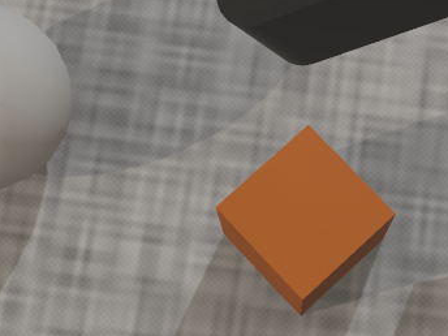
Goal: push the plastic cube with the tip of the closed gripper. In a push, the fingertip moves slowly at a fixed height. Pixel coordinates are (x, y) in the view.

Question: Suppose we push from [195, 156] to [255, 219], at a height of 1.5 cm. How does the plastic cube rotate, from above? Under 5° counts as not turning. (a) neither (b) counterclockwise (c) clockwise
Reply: b
